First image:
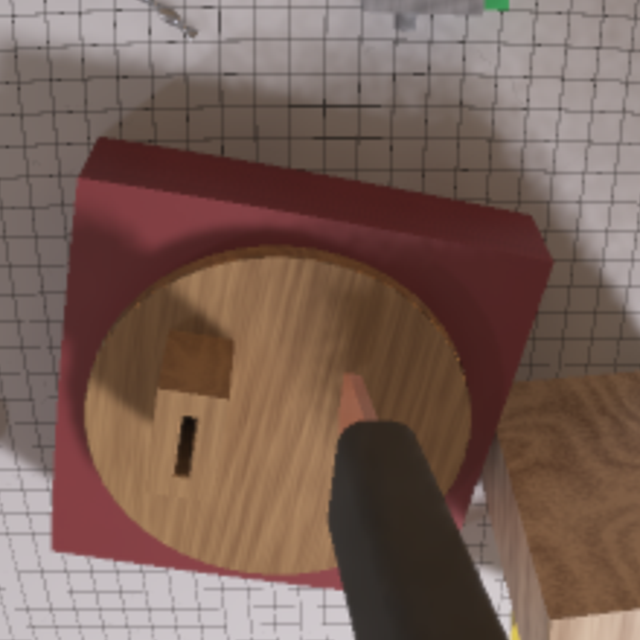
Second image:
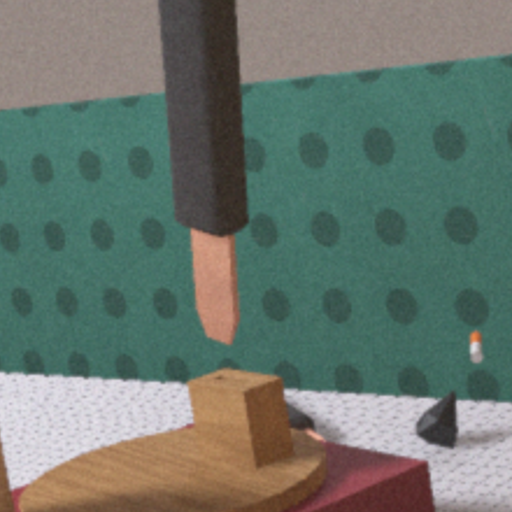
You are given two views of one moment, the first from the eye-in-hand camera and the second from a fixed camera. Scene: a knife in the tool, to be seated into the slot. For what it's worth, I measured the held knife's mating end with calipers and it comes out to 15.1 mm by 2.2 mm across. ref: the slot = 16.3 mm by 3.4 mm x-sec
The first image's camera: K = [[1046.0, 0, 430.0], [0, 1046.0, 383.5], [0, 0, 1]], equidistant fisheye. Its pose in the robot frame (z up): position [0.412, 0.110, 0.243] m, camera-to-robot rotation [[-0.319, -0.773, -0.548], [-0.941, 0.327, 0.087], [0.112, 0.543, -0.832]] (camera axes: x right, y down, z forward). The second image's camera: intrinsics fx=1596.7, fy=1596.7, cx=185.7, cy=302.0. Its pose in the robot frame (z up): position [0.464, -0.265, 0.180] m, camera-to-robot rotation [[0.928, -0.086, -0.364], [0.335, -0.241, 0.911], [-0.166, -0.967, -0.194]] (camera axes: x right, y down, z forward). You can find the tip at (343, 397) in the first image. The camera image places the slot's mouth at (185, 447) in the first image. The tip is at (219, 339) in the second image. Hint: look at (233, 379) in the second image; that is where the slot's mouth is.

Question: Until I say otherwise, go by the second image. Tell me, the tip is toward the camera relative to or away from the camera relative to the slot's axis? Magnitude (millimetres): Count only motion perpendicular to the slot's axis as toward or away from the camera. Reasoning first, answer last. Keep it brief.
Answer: The second image: tip at (219, 339), slot at (233, 379)
The first image: tip at (343, 397), slot at (185, 447)
Let g be the gap along the axis, d the offset away from the second image's camera, and s the offset to the right in the second image
s ≈ -2.1 mm
In the second image it looks 11.6 mm out along the axis: 0.97 g + 0.25 d = 11.6
In the first image it looks 27.8 mm across the axis (right is positive): -0.6 d - 0.8 s = 27.8
Solving: g = 23.2 mm, d = -43.5 mm
Final answer: 43.5 mm toward
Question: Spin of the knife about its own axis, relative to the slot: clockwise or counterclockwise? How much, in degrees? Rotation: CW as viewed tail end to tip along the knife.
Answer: 4 degrees counterclockwise
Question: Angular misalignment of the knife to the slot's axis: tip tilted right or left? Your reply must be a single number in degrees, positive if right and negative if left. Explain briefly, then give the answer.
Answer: Tip at (219, 339)
50 mm back along its center line: (208, 169)
If it were straight, that would be at (190, 164)
The difference has a component of 16.8 px right
At about 3.69 px/mm, that's 16.8 / 3.69 = 4.6 mm
Its tail end leans asin(4.6 / 50) = 5° that way, so its tip points left
Final answer: -5
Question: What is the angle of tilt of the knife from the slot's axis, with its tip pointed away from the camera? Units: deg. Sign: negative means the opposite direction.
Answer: 11
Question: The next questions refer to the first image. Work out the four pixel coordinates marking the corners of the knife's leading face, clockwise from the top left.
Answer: (343, 374), (349, 374), (344, 419), (338, 419)
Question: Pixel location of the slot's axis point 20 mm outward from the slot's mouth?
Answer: (177, 506)
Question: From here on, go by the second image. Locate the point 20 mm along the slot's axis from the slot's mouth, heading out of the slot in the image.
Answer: (223, 317)
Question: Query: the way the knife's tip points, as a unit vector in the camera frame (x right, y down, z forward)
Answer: [0.07, 0.92, 0.38]
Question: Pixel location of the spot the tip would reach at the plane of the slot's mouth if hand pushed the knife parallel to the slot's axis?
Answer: (232, 418)
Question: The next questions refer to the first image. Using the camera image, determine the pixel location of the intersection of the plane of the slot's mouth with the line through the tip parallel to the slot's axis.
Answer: (339, 334)
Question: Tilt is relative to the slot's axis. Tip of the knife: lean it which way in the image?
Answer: Right
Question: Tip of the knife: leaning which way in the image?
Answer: Left
